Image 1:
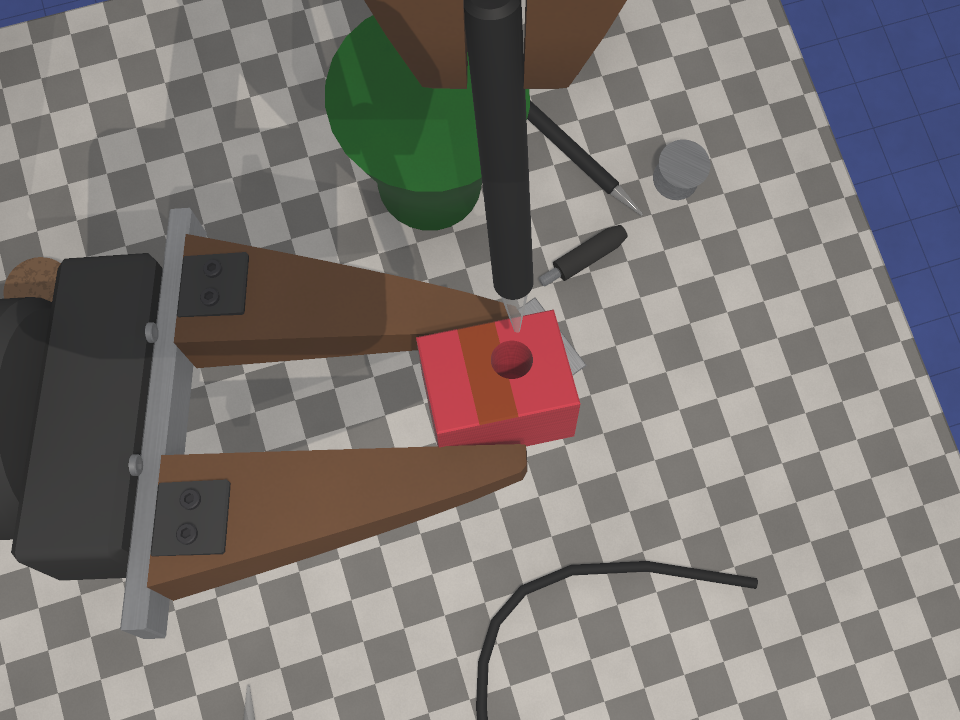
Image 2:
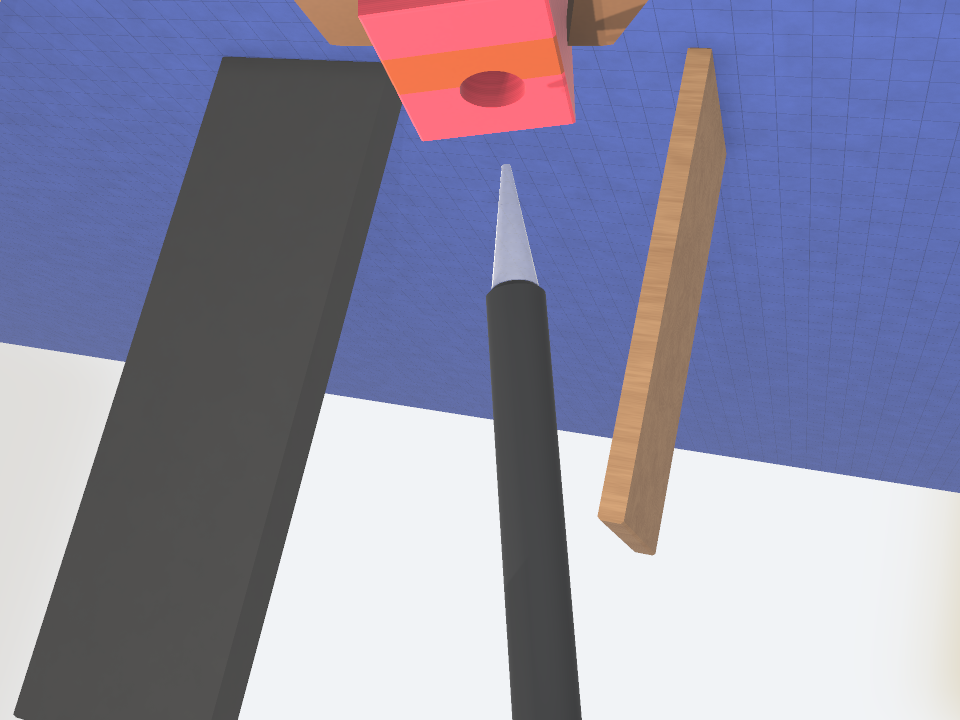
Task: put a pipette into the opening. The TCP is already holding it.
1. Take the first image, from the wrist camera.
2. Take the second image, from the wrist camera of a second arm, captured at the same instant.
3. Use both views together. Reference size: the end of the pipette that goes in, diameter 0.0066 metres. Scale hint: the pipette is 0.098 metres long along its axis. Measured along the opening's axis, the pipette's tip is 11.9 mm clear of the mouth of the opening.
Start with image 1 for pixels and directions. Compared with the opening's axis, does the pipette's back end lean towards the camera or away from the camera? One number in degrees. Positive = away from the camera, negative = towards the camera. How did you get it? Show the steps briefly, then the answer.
If it were straight, the pipette would be seen about 26° from end-on
It's seen about 28° from end-on
Its back end leans 28 - 26 = 2° away from the camera, so its tip points towards the camera
=> 2
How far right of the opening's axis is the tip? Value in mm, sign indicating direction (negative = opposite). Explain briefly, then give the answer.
Tip at (517, 330), opening at (511, 359)
Gap along the axis ≈ 11.9 mm
Pushed straight in, it lands at (516, 352)
Its miss has a component of 4.0 px right
Scale that way ≈ 4.34 px/mm
Offset = 4.0 / 4.34 = 0.9 mm
=> 0.9
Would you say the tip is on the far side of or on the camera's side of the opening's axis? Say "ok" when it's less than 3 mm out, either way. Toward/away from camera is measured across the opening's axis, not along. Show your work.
Image 1: tip at (517, 330), opening at (511, 359)
Image 2: tip at (506, 166), opening at (492, 89)
Let g be the gap along the axis, d the offset away from image 1's camera, and s the offset to the right in image 1
s ≈ 0.9 mm
In image 1 it looks 6.6 mm out along the axis: 0.42 g + 0.91 d = 6.6
In image 2 it looks 10.6 mm out along the axis: 0.85 g + 0.05 d + 0.53 s = 10.6
Solving: g = 11.8 mm, d = 1.8 mm
=> ok
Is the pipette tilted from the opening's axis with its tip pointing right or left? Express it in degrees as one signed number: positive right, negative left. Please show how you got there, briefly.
Tip at (517, 330)
50 mm back along its center line: (506, 196)
If it were straight, that would be at (522, 204)
The difference has a component of 15.7 px left
At about 5.63 px/mm, that's 15.7 / 5.63 = 2.8 mm
Its back end leans asin(2.8 / 50) = 3° that way, so its tip points right
=> 3
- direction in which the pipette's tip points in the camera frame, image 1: [0.07, 0.45, 0.89]
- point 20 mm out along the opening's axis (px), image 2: (495, 214)
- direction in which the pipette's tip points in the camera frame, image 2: [-0.06, -0.93, 0.35]
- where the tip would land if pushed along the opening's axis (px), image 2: (504, 93)
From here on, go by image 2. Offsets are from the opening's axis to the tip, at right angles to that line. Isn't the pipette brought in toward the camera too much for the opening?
No
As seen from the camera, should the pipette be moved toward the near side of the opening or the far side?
near
